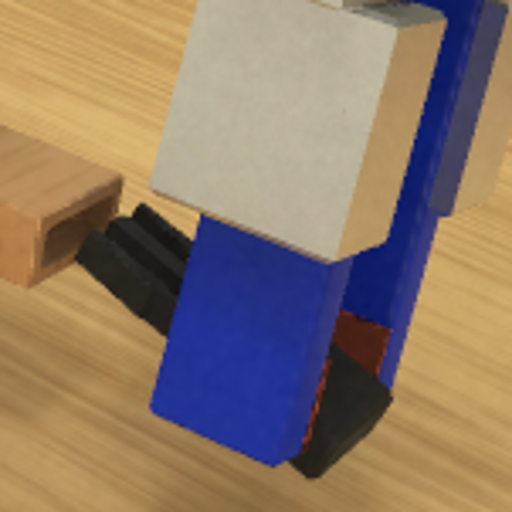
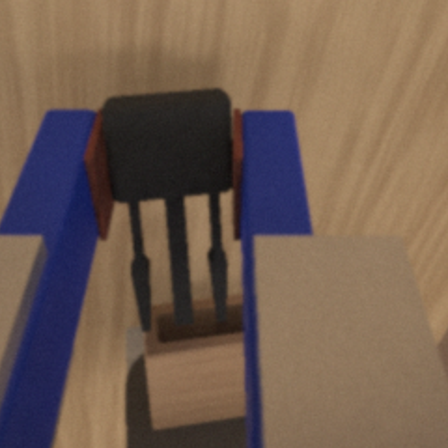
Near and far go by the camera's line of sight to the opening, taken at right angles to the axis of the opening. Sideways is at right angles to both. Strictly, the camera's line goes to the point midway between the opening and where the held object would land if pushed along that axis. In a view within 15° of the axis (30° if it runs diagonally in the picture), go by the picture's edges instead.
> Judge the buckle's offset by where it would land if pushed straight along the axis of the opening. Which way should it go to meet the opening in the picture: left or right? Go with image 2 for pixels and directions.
Right
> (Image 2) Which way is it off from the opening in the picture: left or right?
Left
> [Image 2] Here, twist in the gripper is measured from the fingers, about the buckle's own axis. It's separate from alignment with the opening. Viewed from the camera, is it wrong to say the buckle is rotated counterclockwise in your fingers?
No
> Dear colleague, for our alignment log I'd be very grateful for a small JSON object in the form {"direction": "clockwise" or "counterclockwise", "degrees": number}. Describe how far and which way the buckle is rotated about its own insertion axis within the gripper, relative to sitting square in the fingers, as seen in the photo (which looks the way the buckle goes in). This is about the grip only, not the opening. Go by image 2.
{"direction": "counterclockwise", "degrees": 8}
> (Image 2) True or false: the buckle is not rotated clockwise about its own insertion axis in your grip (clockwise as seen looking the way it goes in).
True
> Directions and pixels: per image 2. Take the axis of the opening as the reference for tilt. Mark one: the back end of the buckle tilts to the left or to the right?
left
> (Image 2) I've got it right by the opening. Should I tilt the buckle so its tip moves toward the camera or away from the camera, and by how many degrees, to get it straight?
Tip away from the camera, 19°
